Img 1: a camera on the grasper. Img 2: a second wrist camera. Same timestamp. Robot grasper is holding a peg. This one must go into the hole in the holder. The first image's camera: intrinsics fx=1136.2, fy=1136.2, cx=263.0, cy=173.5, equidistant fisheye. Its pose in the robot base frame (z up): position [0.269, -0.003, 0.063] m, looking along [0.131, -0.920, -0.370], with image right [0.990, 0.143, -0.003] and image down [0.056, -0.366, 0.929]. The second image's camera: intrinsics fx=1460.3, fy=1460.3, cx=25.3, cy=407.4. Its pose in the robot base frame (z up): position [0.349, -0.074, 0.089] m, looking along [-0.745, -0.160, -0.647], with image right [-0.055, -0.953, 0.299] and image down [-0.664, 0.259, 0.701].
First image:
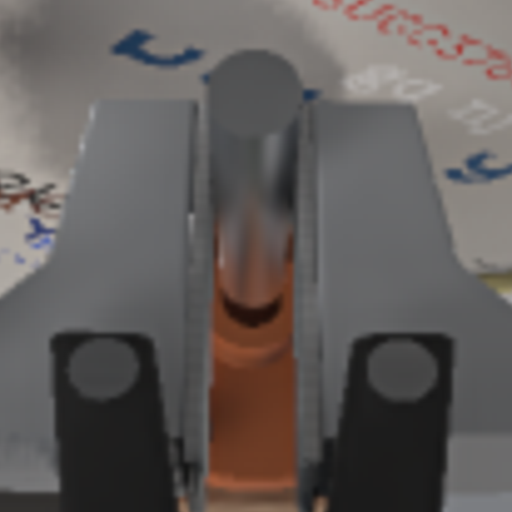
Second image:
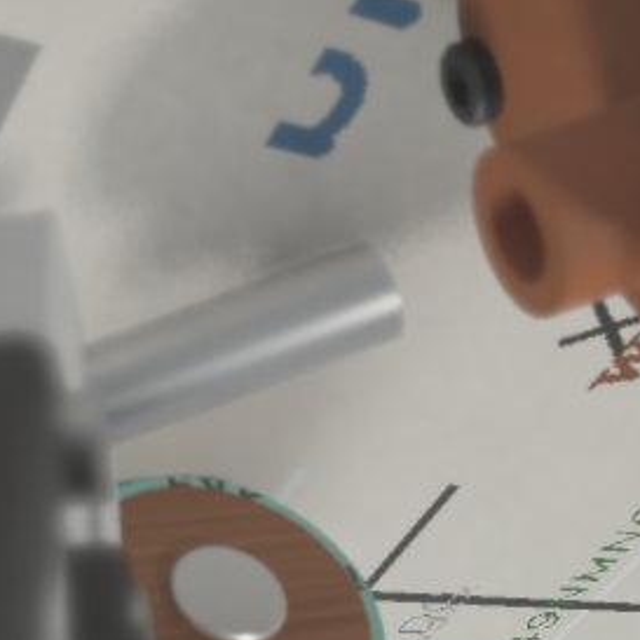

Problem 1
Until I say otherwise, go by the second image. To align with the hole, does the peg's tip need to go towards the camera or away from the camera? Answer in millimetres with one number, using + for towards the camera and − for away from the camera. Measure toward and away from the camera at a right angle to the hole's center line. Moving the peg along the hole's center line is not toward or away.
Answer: -0.2

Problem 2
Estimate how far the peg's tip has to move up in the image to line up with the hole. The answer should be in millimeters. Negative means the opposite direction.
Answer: 0.6

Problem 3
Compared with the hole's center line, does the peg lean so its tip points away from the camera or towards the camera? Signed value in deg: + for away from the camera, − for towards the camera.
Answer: -1.4

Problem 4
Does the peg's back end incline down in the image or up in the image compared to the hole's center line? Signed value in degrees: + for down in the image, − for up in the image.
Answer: 1.3
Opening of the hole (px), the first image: (252, 296)
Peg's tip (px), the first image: (253, 276)
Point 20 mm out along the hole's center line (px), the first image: (260, 239)
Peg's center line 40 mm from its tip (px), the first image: (254, 108)
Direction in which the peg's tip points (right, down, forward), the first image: [-0.01, 0.37, 0.93]
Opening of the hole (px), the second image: (517, 233)
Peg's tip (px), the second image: (379, 291)
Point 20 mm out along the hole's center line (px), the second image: (226, 333)
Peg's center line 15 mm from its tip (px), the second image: (159, 372)
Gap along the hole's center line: 9.9 mm
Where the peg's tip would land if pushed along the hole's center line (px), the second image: (521, 242)
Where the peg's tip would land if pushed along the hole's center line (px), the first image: (250, 301)
